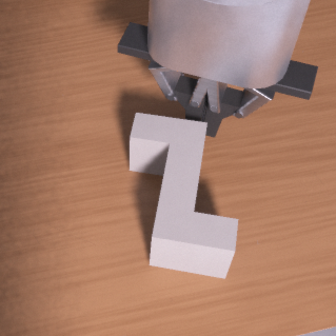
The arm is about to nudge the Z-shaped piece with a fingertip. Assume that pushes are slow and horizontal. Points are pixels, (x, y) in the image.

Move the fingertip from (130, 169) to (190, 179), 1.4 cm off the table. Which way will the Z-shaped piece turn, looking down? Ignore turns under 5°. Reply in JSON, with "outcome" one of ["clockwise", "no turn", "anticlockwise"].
{"outcome": "clockwise"}
